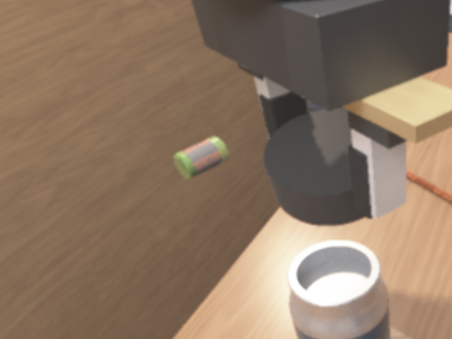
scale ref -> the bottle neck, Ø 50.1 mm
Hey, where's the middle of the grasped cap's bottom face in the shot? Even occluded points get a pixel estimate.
(333, 181)

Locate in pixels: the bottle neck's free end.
(333, 269)

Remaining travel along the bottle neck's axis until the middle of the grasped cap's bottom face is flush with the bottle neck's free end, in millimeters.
50.1 mm

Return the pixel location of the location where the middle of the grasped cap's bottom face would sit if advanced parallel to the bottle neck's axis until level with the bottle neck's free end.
(345, 263)

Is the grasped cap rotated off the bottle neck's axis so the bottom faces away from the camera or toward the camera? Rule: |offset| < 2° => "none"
Away

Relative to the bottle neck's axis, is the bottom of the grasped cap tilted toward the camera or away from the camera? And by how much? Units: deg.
Away, 11°

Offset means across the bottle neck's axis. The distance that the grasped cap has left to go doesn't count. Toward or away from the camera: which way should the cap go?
Toward the camera

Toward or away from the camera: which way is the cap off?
Away from the camera

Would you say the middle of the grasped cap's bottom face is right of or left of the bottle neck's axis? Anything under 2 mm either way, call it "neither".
Right

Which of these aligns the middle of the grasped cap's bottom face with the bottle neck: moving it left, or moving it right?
Left

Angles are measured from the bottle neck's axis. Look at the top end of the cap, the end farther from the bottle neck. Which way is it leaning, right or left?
Left

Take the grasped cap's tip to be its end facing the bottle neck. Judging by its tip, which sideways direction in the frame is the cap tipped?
Right

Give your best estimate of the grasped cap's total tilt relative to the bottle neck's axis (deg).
11°
